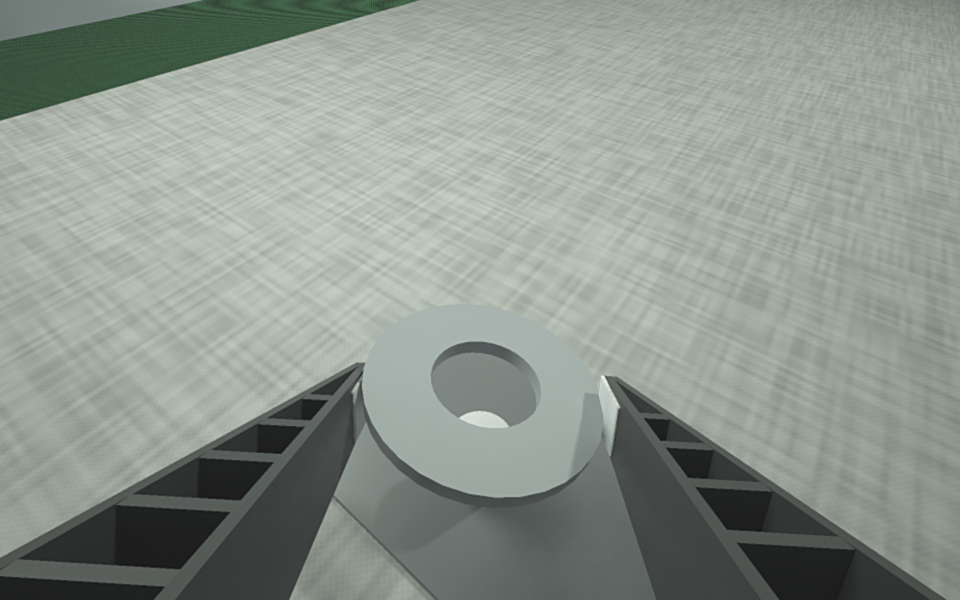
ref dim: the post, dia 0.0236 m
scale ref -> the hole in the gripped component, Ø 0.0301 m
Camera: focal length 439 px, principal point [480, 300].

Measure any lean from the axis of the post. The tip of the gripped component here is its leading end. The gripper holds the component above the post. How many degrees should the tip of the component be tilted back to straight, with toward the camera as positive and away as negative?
-9°
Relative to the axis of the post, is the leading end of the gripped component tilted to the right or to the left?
left
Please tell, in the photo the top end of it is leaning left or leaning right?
right
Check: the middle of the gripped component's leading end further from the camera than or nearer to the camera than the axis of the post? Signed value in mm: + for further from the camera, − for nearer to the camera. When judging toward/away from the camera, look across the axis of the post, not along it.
-5
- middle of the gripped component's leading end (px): [483, 392]
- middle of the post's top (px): [480, 441]
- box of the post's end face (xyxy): [446, 411, 514, 475]
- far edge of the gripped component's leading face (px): [484, 317]
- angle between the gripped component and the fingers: 70 degrees
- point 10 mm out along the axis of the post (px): [481, 428]
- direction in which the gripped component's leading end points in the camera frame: [-0.20, 0.78, 0.60]
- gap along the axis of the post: 40 mm
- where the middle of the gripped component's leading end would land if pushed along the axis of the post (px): [479, 454]
